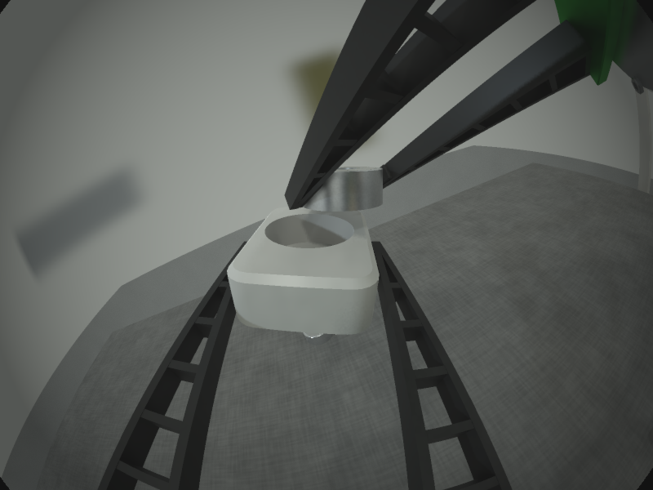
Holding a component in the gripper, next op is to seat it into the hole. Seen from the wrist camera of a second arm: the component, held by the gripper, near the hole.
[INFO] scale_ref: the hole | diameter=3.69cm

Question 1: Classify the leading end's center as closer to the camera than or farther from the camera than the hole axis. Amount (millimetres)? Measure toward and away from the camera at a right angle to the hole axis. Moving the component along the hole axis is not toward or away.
farther, 11.6 mm
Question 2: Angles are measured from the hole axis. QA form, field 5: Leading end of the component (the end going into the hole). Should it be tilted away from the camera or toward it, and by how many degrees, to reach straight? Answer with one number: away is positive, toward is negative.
5°
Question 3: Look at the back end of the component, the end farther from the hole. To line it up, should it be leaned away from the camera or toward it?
Toward it
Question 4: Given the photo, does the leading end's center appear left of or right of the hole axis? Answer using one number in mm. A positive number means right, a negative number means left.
13.8
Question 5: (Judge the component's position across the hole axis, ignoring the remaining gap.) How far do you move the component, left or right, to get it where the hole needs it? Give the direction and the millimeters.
13.8 mm left
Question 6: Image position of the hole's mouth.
(309, 228)
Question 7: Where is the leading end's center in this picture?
(342, 202)
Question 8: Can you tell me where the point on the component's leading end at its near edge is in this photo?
(344, 211)
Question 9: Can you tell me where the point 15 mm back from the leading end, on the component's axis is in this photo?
(340, 168)
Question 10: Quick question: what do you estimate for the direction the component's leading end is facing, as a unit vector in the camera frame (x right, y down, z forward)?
[0.05, 0.94, 0.35]
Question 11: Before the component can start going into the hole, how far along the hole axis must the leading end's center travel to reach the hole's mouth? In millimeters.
7.9 mm
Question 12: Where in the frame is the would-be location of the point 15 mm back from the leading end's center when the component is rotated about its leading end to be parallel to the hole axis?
(343, 169)
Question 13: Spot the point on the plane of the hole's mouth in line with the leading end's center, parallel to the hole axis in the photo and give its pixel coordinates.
(341, 219)
